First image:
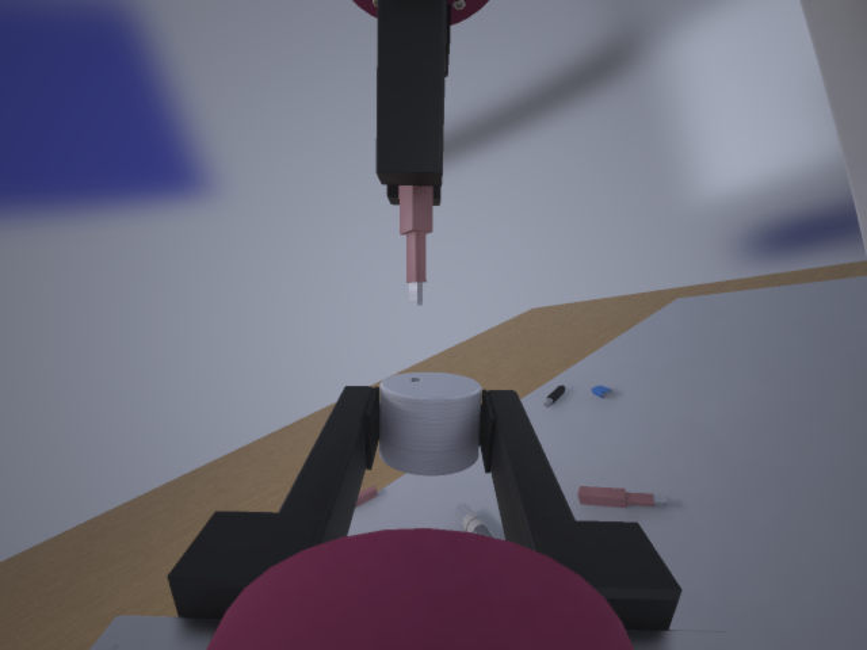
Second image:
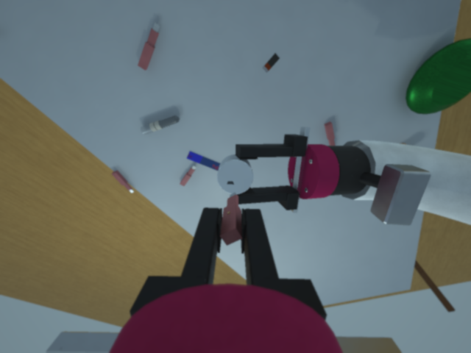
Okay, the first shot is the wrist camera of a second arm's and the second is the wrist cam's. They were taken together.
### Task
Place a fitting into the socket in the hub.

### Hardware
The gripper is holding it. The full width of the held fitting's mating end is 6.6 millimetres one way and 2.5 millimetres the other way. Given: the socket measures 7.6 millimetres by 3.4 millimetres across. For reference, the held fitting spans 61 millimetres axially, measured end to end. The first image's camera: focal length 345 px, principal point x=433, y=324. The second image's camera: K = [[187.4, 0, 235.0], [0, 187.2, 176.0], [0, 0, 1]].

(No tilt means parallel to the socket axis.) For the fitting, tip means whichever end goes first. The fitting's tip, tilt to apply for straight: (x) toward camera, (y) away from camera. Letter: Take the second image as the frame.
y
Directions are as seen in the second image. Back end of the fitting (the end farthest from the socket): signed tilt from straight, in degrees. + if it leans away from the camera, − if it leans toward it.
2°
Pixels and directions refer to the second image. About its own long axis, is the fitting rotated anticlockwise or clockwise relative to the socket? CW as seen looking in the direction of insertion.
Anticlockwise
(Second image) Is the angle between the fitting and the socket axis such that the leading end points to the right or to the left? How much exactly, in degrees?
1 degree right
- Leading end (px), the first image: x=416, y=305
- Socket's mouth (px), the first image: x=415, y=379
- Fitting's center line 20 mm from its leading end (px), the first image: x=416, y=252
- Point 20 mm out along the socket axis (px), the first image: x=416, y=329
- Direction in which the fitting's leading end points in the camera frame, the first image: [0.00, 1.00, 0.07]
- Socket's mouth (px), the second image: x=230, y=182
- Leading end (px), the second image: x=233, y=194
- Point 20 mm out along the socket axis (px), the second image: x=230, y=190
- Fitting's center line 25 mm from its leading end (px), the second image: x=232, y=207
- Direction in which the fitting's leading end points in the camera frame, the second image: [0.01, -0.34, 0.94]
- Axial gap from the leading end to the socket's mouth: 29.6 mm
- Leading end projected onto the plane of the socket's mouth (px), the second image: x=233, y=183
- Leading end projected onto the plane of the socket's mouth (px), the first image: x=414, y=381
